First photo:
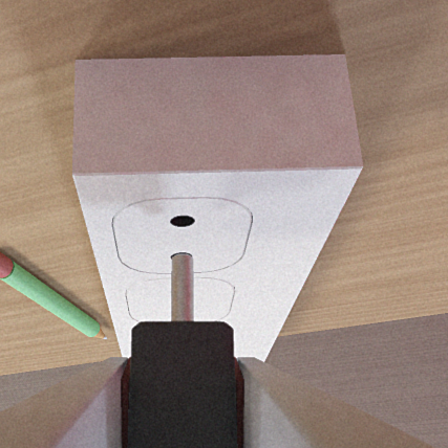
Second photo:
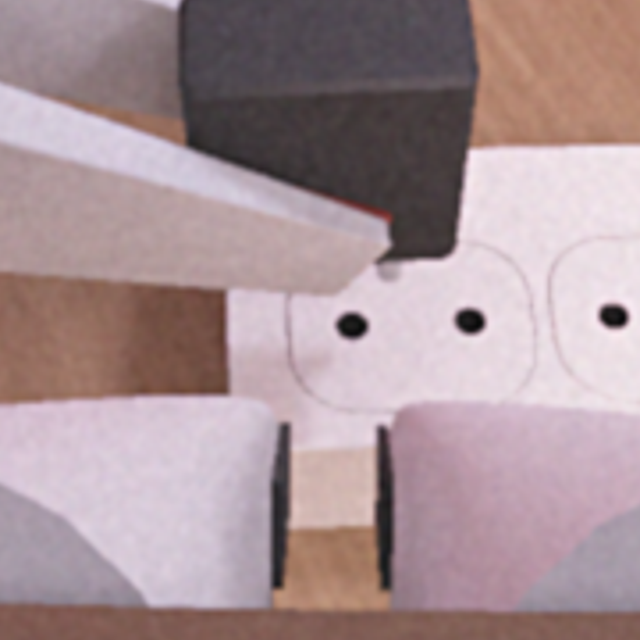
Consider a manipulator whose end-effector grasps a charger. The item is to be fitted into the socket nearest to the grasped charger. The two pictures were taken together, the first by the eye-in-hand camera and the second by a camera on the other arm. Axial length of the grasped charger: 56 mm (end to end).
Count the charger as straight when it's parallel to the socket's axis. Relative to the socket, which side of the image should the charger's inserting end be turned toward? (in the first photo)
Left
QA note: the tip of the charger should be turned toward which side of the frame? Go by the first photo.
Left
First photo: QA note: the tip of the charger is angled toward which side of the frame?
Right
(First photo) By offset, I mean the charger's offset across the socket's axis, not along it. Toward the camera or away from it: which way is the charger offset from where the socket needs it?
Toward
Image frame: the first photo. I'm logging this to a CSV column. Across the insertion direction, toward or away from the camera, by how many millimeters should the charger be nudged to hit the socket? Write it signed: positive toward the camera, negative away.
-13.6
